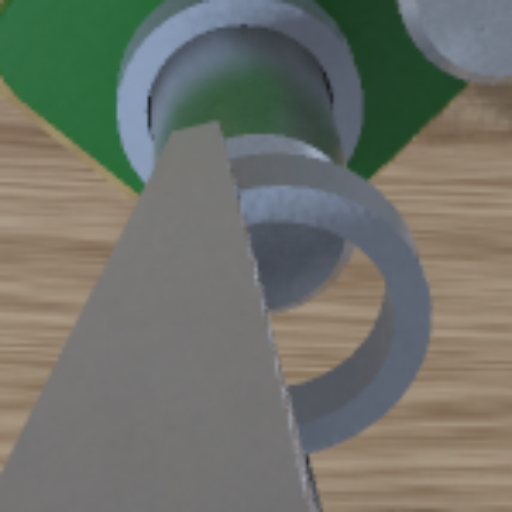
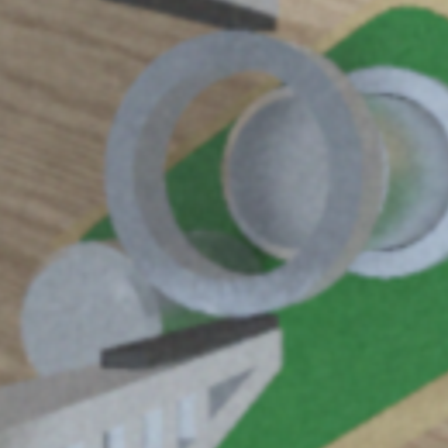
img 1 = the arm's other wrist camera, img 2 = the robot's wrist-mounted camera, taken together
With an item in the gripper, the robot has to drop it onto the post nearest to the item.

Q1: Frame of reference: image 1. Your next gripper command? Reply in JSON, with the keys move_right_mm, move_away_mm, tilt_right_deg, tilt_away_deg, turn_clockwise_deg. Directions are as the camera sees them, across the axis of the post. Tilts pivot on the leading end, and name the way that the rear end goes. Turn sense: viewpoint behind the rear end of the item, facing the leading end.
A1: {"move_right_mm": -0.4, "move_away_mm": 0.1, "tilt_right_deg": 0, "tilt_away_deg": 0, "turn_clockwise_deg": 0}
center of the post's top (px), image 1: (257, 234)
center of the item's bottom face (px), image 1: (268, 290)
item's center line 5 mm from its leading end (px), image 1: (271, 312)
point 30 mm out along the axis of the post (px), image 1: (275, 363)
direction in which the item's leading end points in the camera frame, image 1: [0.01, -0.40, 0.91]
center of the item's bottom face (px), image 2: (255, 173)
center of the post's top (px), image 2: (298, 172)
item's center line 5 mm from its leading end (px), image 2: (239, 173)
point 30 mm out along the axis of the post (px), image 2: (206, 172)
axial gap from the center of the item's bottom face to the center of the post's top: 14.4 mm
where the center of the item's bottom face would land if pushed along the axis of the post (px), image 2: (295, 173)
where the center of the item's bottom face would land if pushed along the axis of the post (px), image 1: (260, 233)
